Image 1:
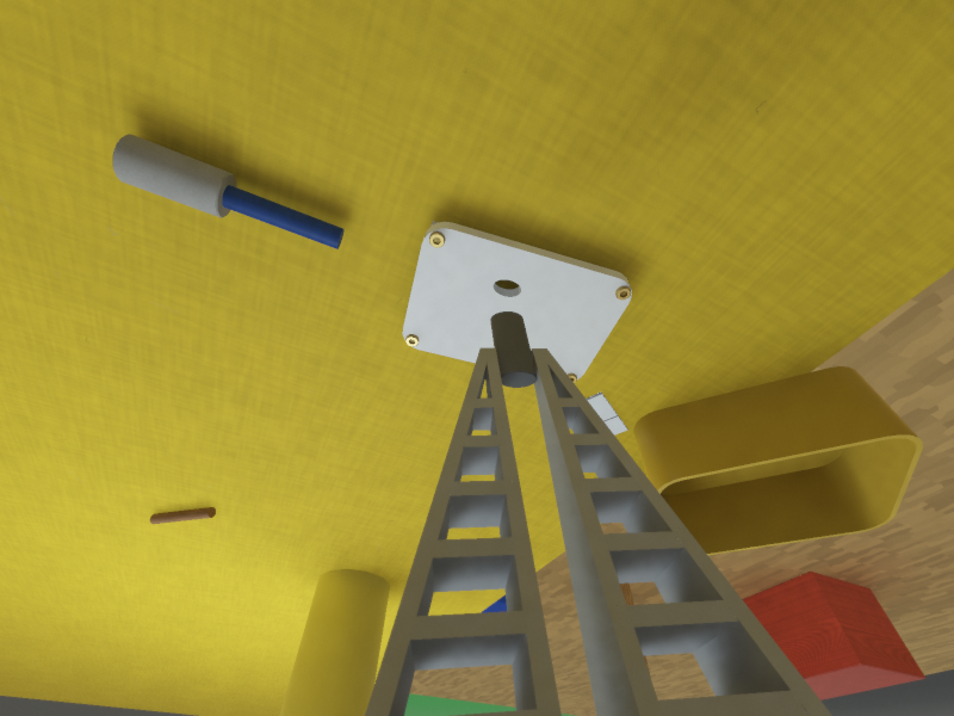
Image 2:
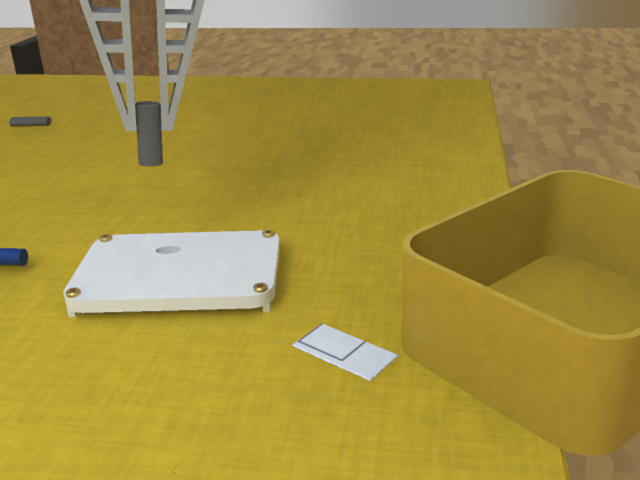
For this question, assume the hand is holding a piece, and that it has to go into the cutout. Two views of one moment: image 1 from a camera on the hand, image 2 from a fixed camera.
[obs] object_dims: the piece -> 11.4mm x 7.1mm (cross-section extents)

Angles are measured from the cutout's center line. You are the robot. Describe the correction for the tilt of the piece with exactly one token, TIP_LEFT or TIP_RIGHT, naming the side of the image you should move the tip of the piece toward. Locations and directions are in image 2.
TIP_RIGHT
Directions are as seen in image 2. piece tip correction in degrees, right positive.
5
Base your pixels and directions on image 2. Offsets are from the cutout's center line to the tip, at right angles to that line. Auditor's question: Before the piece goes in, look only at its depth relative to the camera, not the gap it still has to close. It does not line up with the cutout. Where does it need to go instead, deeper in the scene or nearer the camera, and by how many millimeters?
Nearer the camera, 12.5 mm
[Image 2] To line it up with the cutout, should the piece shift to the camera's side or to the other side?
the camera's side
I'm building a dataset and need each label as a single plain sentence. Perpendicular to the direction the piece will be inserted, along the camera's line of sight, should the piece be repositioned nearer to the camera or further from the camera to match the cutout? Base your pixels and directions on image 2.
It should be repositioned nearer to the camera.
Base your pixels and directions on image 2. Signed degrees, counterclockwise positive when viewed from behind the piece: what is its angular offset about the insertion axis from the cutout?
+13
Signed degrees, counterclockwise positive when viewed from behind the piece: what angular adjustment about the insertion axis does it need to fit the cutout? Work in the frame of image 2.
-13
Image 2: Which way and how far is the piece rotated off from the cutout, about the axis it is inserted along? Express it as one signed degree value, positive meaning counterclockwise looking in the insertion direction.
+13°
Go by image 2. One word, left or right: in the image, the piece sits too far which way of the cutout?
left
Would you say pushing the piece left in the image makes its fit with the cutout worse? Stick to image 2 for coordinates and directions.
Yes
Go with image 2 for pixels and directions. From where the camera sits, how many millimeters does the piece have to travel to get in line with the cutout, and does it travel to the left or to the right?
2.3 mm, to the right
